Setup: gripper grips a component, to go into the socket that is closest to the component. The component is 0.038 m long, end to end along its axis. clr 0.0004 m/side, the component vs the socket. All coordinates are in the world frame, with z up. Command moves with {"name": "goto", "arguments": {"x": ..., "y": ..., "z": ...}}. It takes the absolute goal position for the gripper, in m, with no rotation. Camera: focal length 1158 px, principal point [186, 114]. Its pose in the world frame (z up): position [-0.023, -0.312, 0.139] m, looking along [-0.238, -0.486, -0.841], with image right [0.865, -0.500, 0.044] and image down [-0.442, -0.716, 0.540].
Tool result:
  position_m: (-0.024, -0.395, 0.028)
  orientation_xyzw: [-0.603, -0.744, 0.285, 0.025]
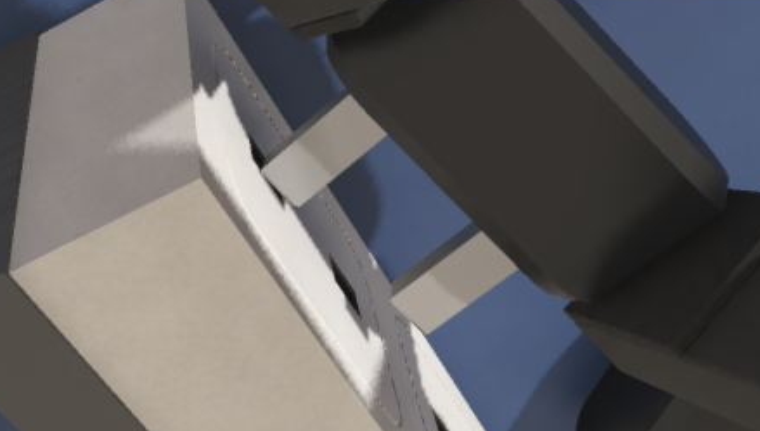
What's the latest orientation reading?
[-0.603, -0.744, 0.285, 0.025]
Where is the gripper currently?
(-0.024, -0.395, 0.028)
